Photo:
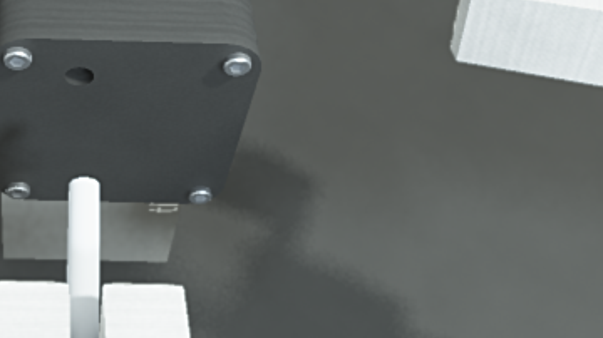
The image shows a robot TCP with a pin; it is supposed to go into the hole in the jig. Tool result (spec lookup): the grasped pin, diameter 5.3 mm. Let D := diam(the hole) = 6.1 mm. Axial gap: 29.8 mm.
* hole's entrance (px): [79, 76]
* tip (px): [84, 185]
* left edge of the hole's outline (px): [64, 76]
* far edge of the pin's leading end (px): [84, 192]
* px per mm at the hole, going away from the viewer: 3.0
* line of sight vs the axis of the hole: 52°
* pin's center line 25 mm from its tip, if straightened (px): [85, 319]
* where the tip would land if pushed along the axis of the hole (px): [82, 56]
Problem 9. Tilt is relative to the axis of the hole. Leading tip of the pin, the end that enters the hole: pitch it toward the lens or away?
Away
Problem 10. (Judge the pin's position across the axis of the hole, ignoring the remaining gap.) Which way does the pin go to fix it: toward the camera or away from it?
Away from the camera, 7 mm.
